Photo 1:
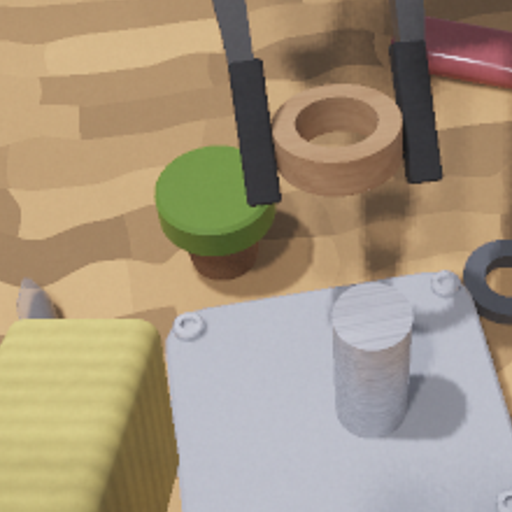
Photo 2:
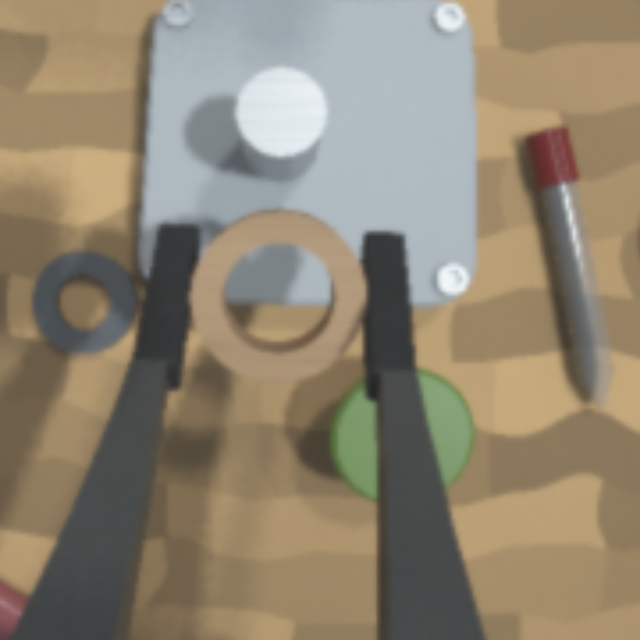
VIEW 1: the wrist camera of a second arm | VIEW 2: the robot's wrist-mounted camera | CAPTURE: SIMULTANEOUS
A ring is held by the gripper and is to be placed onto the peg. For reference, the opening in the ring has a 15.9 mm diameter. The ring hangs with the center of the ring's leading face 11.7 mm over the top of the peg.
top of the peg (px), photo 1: [372, 315]
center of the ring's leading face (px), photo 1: [339, 156]
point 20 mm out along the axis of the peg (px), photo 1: [373, 250]
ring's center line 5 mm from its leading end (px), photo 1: [338, 135]
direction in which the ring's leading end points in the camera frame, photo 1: [0.02, 0.75, 0.66]
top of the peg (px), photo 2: [281, 111]
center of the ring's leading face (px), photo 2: [278, 289]
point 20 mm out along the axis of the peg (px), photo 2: [281, 82]
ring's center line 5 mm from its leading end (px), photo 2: [278, 295]
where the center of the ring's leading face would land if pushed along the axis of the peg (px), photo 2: [277, 290]
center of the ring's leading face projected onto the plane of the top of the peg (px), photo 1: [340, 195]
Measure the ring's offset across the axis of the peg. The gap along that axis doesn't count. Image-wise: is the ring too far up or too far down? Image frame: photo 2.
Too far down
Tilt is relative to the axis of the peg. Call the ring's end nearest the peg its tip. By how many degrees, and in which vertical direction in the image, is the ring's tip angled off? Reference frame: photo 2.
10° up
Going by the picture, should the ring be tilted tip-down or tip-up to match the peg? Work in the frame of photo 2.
tip-down
